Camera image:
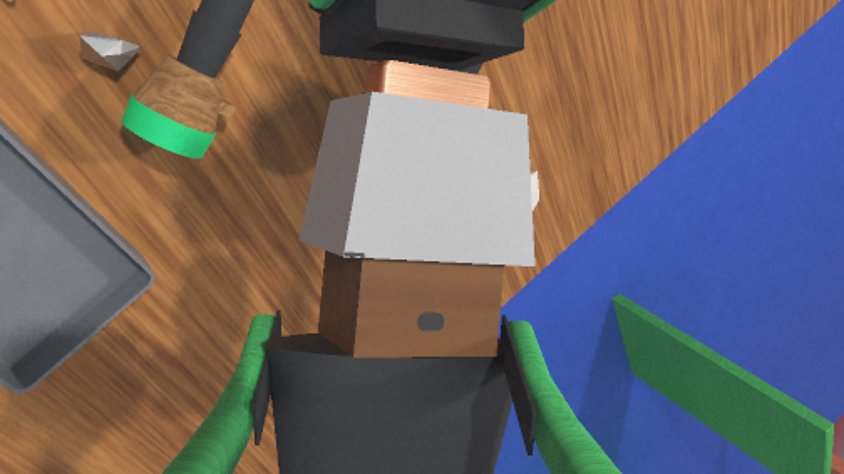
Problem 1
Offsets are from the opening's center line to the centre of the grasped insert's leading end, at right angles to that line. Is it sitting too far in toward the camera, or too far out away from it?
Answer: Too far in toward the camera

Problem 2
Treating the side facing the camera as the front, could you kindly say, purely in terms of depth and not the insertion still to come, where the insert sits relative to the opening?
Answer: In front of it

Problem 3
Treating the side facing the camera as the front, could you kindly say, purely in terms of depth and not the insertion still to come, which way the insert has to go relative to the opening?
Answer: Toward the back

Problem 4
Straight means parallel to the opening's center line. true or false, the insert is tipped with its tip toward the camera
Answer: true

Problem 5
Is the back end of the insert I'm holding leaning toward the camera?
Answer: No.

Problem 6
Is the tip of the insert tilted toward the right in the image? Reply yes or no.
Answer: yes

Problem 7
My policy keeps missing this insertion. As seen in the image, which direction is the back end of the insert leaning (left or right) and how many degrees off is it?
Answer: Left, 7 degrees

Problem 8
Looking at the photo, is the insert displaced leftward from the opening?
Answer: No

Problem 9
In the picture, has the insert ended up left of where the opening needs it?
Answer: No
